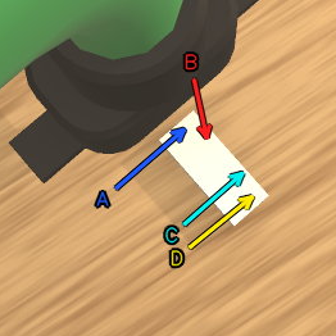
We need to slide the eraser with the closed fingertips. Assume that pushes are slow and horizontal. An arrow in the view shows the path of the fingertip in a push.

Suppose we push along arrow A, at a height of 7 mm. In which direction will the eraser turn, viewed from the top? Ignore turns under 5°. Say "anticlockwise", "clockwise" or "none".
clockwise
